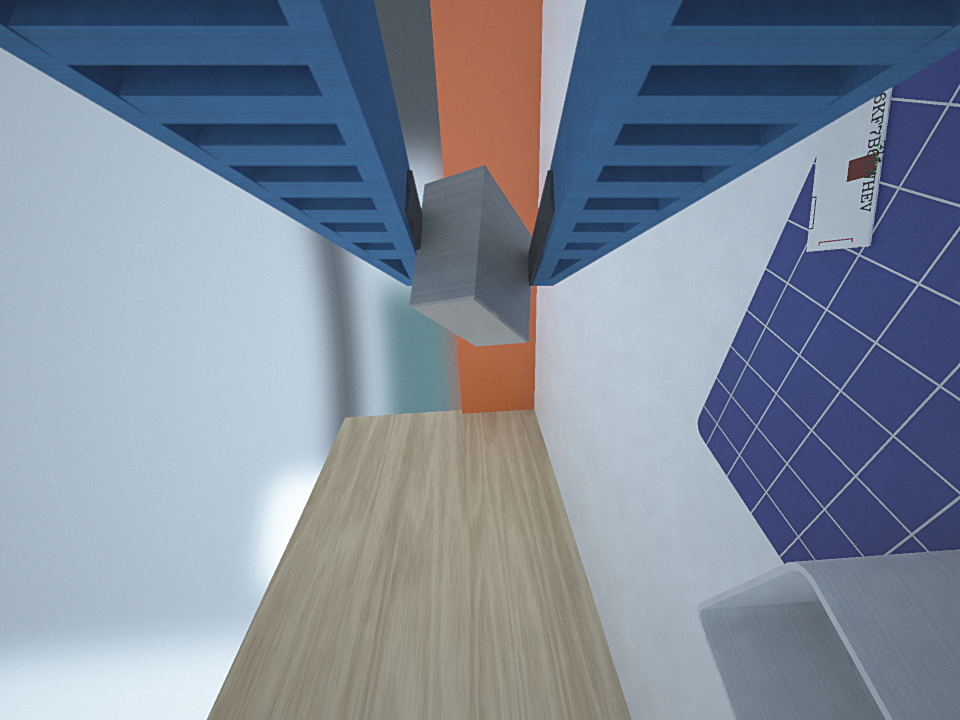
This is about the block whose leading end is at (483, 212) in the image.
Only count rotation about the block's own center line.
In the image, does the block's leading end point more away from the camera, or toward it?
Away
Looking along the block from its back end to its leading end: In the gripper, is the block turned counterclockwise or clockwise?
Counterclockwise
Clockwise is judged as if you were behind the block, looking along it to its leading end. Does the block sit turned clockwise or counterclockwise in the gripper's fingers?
Counterclockwise
